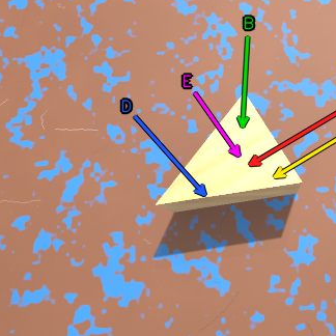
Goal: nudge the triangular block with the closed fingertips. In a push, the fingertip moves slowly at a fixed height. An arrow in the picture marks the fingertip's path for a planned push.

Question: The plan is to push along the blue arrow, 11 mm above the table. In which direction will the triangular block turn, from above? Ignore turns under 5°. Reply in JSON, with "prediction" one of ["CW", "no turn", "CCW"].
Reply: {"prediction": "CCW"}
